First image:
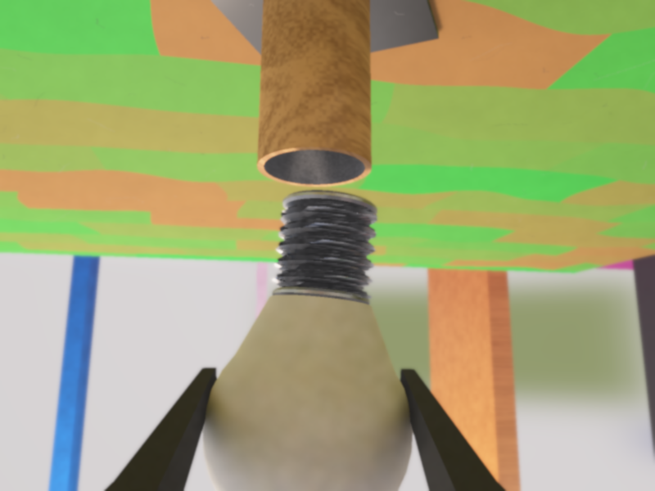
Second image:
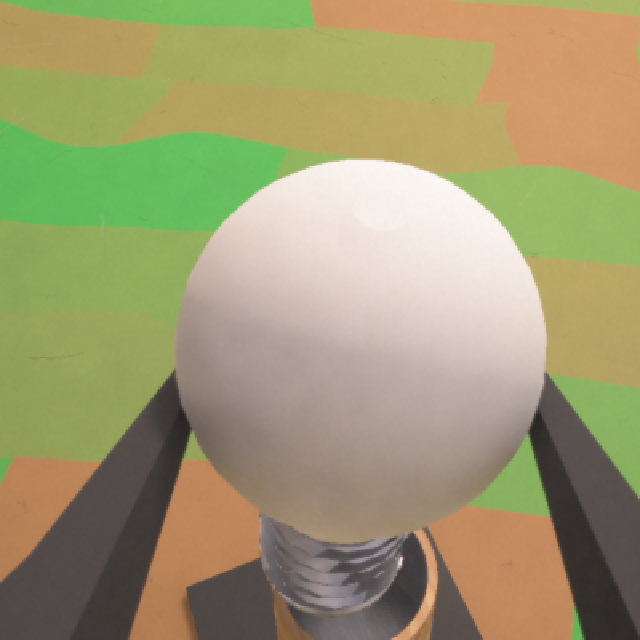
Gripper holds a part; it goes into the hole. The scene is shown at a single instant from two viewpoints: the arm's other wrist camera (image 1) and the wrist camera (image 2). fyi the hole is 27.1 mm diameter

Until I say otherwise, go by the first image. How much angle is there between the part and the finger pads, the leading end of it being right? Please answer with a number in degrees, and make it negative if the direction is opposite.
5
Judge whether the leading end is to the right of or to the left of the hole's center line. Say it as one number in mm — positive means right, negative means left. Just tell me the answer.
4
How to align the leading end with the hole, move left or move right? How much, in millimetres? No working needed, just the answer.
left, 4 mm
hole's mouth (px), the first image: [314, 168]
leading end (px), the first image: [330, 204]
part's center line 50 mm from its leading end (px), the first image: [311, 399]
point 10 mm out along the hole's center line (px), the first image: [314, 204]
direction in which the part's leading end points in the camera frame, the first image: [0.10, -0.98, 0.20]
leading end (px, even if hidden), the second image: [330, 546]
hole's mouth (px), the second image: [354, 572]
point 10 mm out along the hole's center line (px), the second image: [355, 545]
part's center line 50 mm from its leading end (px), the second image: [357, 371]
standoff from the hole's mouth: 10 mm
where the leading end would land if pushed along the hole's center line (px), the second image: [331, 572]
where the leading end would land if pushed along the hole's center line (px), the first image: [330, 169]
